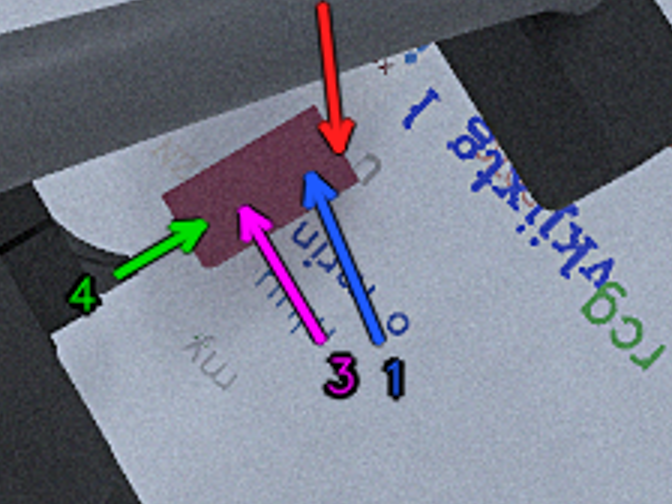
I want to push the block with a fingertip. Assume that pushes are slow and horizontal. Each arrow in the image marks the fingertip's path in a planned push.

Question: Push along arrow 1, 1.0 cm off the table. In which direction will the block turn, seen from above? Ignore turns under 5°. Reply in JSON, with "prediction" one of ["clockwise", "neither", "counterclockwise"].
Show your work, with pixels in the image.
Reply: The push goes from (378, 340) to (310, 177).
In the image, it goes mostly up.
The center of mass is at (263, 188).
The push's line passes right of the center of mass.
Pushing up, right of the center of mass, turns it counterclockwise.
Answer: {"prediction": "counterclockwise"}
